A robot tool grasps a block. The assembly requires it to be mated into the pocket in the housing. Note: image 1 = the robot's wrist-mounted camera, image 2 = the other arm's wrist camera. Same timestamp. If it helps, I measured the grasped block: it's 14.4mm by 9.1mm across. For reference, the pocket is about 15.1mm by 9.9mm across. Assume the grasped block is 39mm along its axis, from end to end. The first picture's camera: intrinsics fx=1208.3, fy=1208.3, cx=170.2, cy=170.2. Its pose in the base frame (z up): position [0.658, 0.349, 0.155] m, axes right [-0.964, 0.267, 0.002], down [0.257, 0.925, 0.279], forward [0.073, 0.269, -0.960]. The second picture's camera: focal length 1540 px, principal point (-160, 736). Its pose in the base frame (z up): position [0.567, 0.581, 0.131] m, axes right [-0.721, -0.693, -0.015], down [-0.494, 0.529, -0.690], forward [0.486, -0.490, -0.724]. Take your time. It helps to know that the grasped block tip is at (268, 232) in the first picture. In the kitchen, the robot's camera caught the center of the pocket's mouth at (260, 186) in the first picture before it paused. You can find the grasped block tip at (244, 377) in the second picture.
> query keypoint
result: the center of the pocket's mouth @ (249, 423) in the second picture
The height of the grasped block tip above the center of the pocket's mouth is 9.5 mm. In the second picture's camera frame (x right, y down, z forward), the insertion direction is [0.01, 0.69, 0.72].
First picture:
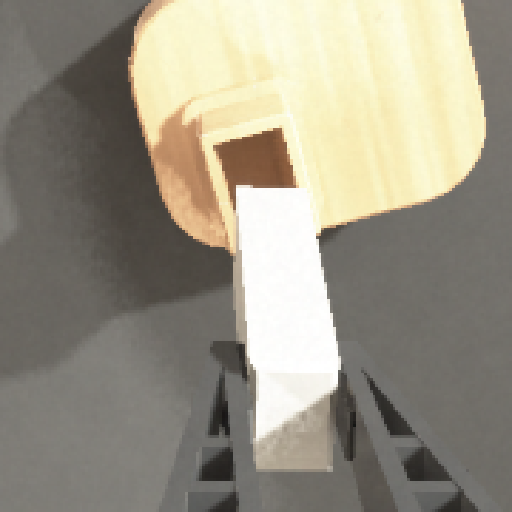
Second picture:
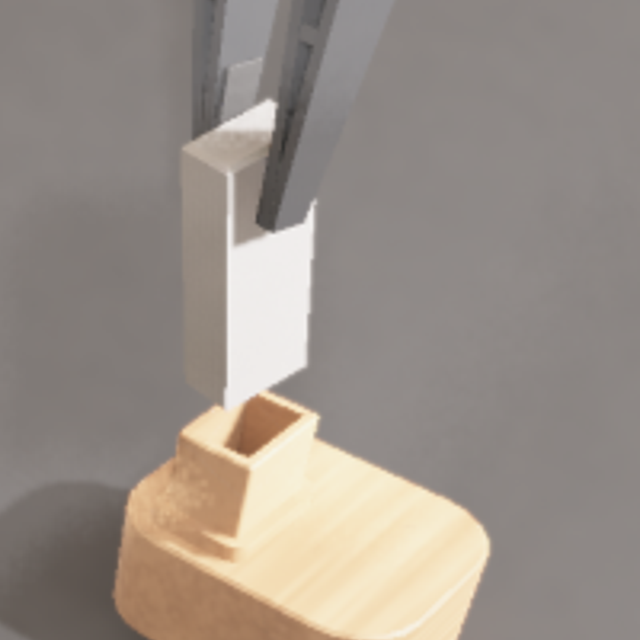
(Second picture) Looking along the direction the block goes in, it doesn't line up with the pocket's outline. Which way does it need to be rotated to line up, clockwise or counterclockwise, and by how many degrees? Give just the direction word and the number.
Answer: counterclockwise 16
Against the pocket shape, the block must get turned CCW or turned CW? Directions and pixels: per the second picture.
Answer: CCW
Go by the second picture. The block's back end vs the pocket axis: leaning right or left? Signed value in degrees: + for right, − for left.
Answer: -8
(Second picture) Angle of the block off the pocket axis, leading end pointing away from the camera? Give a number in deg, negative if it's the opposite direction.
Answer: +8
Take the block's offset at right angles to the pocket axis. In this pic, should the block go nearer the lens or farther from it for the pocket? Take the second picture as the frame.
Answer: Farther
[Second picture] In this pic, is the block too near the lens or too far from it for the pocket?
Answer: Too near
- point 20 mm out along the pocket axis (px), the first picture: (272, 233)
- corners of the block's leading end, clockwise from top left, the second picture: (192, 385), (261, 346), (296, 369), (226, 410)
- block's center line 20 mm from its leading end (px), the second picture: (246, 261)
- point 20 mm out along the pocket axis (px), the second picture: (274, 305)
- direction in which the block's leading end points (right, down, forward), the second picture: [0.19, 0.61, 0.77]
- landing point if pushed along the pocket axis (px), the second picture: (233, 432)
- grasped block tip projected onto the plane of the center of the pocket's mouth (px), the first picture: (263, 209)
